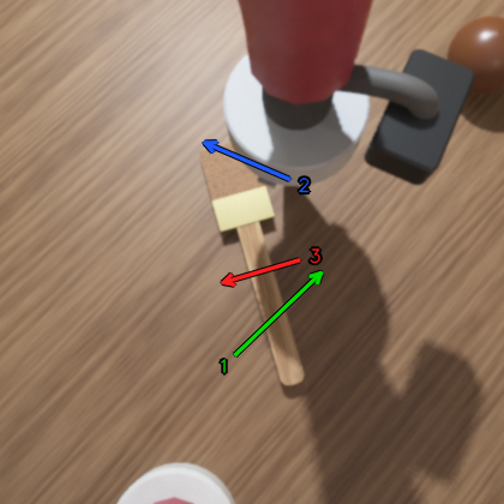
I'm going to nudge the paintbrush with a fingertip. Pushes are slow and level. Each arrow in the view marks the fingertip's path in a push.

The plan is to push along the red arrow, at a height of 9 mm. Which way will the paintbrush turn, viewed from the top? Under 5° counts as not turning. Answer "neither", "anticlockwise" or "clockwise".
clockwise
